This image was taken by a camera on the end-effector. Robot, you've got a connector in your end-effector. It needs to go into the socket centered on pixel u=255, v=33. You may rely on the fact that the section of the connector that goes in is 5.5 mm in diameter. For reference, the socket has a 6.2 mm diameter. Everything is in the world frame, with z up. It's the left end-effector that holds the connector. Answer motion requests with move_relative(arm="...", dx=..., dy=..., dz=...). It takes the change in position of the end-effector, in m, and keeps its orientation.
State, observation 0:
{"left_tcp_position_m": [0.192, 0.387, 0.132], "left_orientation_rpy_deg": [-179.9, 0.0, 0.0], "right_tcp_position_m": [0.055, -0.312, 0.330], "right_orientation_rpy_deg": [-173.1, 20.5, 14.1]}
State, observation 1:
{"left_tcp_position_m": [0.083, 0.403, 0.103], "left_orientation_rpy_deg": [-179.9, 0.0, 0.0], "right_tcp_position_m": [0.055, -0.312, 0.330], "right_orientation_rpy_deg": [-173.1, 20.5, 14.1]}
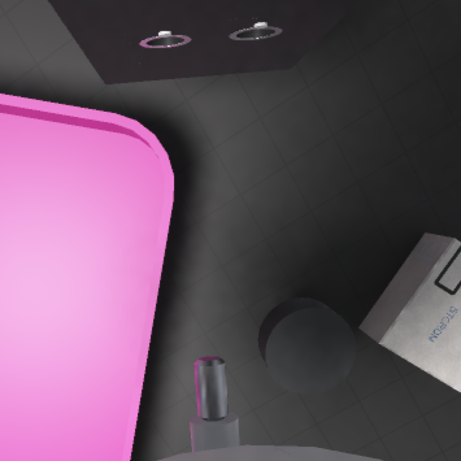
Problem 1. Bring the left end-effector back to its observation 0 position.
move_relative(arm="left", dx=0.109, dy=-0.016, dz=0.029)

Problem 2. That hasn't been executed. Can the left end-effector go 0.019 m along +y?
move_relative(arm="left", dx=0.000, dy=0.019, dz=0.000)
